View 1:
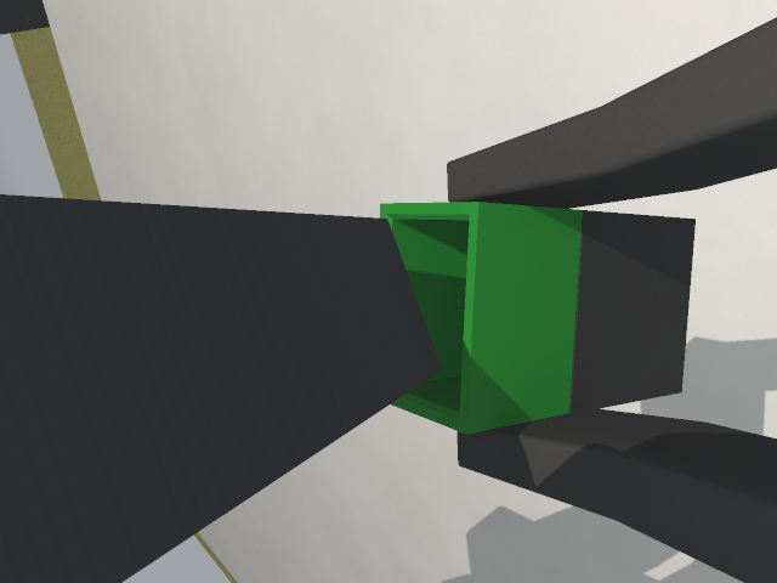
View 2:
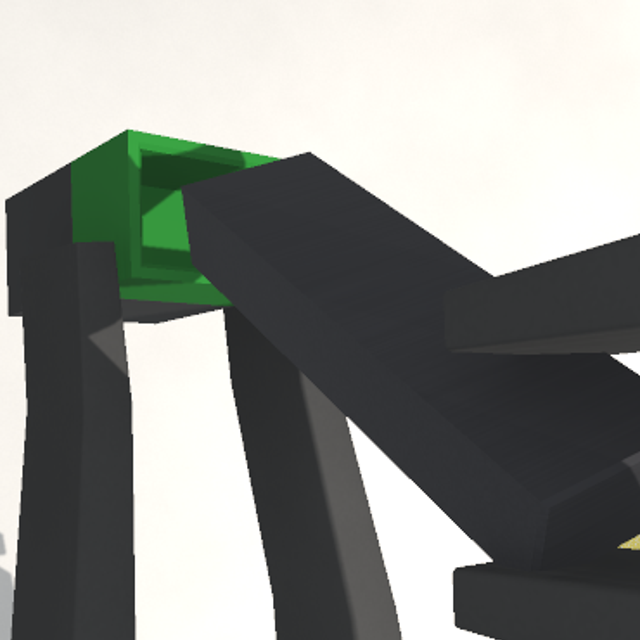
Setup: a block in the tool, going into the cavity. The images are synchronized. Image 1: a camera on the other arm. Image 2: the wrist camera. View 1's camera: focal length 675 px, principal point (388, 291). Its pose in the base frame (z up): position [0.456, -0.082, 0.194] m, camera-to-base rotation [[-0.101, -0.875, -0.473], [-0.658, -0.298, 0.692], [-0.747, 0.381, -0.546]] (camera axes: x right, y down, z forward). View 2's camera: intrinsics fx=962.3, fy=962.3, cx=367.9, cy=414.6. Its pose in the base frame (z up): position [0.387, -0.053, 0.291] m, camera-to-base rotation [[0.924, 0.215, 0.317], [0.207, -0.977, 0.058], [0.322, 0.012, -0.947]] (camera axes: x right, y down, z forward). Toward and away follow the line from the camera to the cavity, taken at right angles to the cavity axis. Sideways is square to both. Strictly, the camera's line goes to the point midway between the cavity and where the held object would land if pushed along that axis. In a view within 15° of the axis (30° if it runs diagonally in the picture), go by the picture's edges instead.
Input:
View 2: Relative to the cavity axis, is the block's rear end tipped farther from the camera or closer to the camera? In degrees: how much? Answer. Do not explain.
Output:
15° closer
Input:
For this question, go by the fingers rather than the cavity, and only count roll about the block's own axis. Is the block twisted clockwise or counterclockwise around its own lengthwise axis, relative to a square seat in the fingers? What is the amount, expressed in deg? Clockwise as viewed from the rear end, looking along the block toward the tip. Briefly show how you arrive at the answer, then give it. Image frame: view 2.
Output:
Across its tip, its midline runs from (188, 223) to (306, 189)
Square in the fingers, that would run from (190, 197) to (302, 213)
So it's rolled about 23° counterclockwise
Answer: 23° counterclockwise
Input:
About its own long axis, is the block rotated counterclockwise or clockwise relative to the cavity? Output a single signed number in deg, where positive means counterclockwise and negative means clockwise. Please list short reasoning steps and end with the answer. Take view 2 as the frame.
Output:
Across its tip, its midline runs from (188, 223) to (306, 189)
Matched to the cavity, that would run from (190, 197) to (302, 214)
So it's rolled about 23° counterclockwise
Answer: +23
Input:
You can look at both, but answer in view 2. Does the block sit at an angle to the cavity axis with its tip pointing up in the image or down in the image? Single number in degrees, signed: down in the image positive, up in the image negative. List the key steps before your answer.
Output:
Tip at (249, 206)
50 mm back along its center line: (444, 365)
If it were straight, that would be at (490, 117)
The difference has a component of 216.4 px down in the image
At about 8.65 px/mm, that's 216.4 / 8.65 = 25.0 mm
Its rear end leans asin(25.0 / 50) = 30° that way, so its tip points up in the image
Answer: -30
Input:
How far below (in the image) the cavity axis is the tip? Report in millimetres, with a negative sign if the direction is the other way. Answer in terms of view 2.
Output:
+0.2
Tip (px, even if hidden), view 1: (375, 308)
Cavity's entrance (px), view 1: (420, 310)
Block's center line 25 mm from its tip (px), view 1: (285, 333)
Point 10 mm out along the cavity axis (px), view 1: (362, 312)
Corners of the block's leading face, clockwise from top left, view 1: (316, 254), (386, 224), (437, 365), (364, 389)
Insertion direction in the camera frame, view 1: [0.81, -0.02, 0.59]
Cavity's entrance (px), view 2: (219, 215)
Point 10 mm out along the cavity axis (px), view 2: (253, 202)
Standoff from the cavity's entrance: 7.9 mm
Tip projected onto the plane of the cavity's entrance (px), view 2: (221, 215)
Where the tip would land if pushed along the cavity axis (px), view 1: (420, 306)
